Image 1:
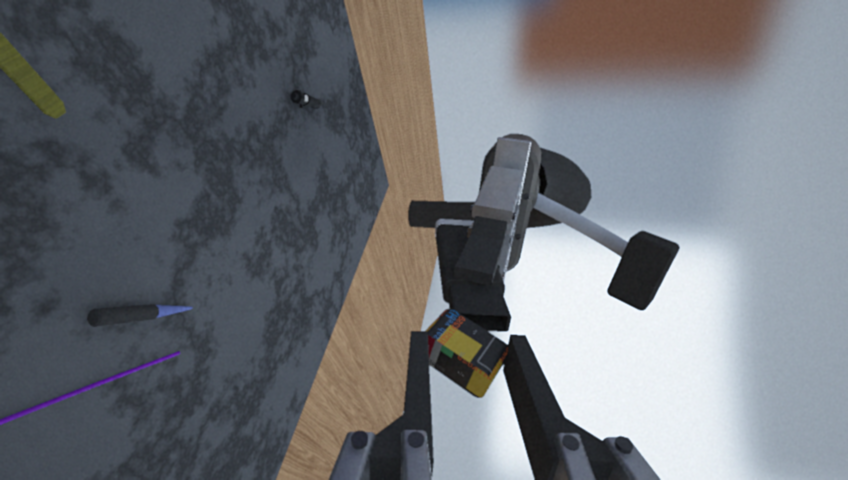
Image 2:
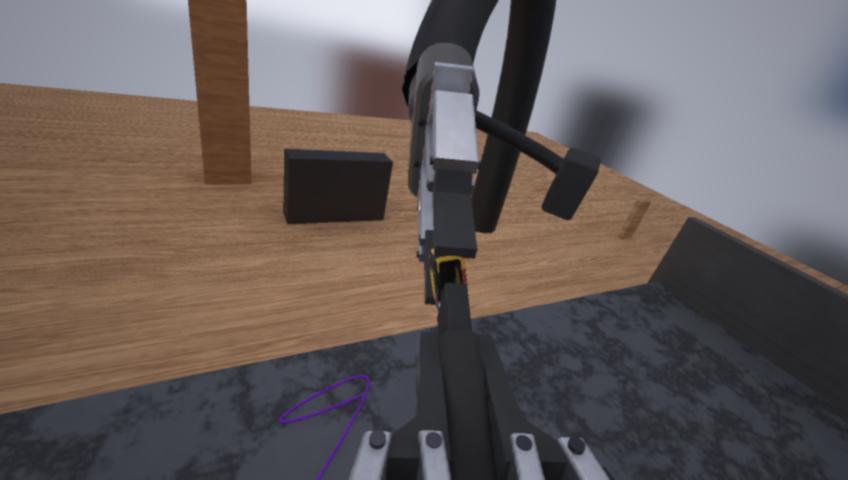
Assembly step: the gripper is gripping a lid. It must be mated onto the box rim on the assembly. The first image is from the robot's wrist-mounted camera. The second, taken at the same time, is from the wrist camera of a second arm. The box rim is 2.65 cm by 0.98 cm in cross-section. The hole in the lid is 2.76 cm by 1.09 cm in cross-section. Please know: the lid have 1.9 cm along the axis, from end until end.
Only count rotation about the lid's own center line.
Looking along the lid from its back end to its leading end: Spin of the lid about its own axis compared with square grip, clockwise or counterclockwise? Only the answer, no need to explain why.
Clockwise
